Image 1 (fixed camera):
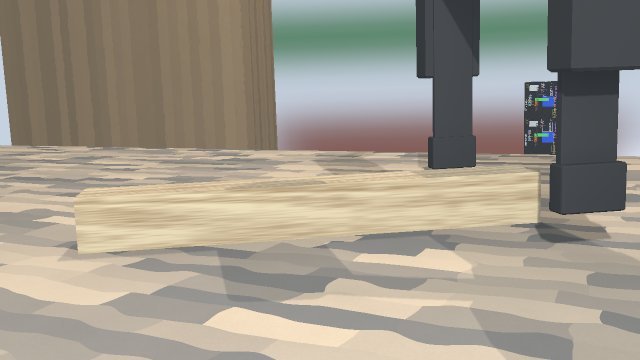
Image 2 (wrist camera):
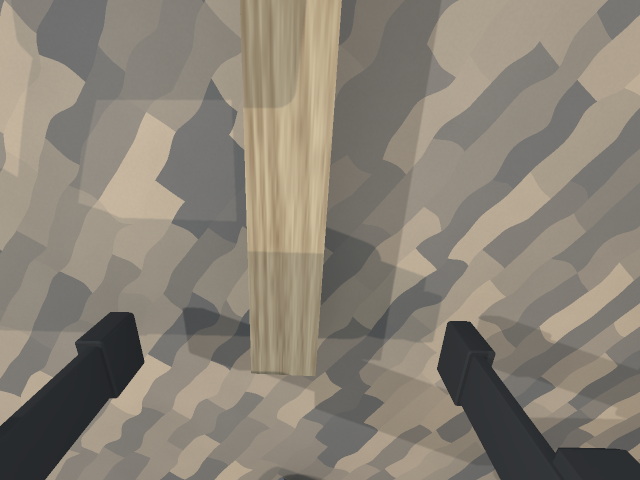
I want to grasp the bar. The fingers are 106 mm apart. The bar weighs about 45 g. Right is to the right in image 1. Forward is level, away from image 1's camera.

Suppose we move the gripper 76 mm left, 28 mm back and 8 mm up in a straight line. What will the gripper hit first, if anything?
Nothing
